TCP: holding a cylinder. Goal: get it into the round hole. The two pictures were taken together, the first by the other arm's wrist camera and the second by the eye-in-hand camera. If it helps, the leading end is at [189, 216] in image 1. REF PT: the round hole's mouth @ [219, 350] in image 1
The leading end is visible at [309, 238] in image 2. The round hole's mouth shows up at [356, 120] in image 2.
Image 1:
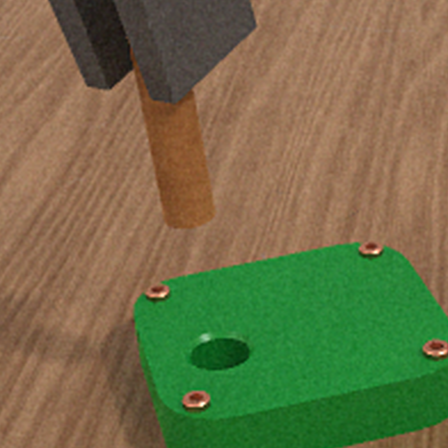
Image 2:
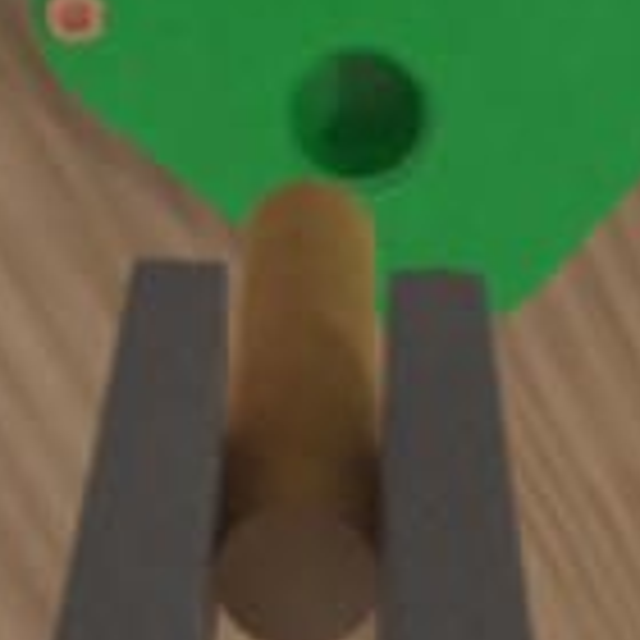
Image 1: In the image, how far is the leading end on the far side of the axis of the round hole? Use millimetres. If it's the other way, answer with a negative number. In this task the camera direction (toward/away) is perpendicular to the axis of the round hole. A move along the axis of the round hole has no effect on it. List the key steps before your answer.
Image 1: leading end at [189, 216], round hole at [219, 350]
Image 2: leading end at [309, 238], round hole at [356, 120]
Let g be the gap along the axis, d the offset away from image 1's camera, and s the offset to the right in image 1
s ≈ -2.0 mm
In image 1 it looks 22.5 mm out along the axis: 0.84 g + 0.54 d = 22.5
In image 2 it looks 7.4 mm out along the axis: 0.37 g - 0.74 d - 0.55 s = 7.4
Solving: g = 24.4 mm, d = 3.7 mm
Answer: 3.7
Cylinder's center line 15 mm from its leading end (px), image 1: [174, 134]
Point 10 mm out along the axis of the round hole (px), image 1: [213, 300]
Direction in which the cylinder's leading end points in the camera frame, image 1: [0.15, 0.86, 0.50]
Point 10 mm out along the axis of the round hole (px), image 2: [361, 172]
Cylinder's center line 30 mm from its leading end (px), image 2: [300, 488]
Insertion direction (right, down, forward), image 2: [0.01, -0.22, 0.97]
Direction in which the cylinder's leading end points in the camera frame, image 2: [0.05, -0.26, 0.96]
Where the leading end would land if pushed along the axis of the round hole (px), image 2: [303, 102]
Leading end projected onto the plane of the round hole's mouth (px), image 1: [206, 339]

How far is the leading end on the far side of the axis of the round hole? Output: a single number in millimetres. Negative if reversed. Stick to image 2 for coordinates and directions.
-1.7

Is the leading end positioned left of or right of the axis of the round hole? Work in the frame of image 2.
Left

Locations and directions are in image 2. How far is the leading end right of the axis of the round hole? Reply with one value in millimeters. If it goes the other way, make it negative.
-3.9
